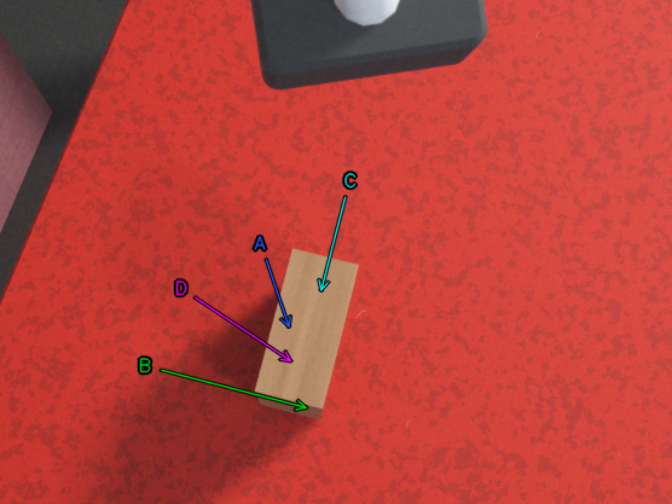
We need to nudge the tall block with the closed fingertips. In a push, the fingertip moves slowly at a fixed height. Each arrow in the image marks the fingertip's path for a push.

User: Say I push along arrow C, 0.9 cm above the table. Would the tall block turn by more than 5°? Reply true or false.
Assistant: false
